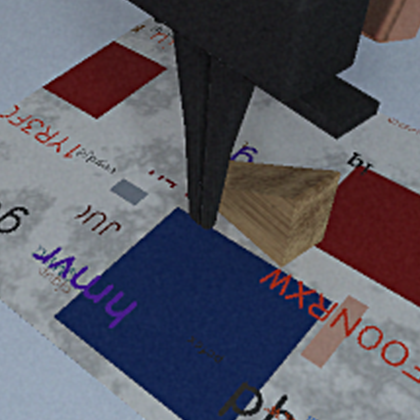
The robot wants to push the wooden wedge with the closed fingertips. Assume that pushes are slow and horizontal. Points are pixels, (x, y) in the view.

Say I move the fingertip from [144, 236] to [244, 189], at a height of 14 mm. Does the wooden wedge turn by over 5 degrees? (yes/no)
yes
